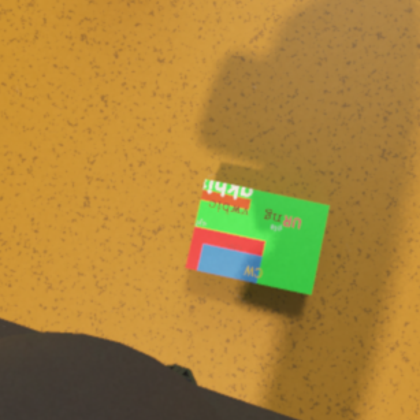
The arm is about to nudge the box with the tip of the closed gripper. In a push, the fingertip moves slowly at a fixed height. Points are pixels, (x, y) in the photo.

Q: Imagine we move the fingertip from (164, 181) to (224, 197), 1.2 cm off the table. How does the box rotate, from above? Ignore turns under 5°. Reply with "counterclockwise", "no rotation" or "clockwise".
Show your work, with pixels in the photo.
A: In the photo, it goes mostly right.
The center of mass is at (259, 236).
The push's line passes above the center of mass.
Pushing right, above the center of mass, turns it clockwise.
Answer: clockwise
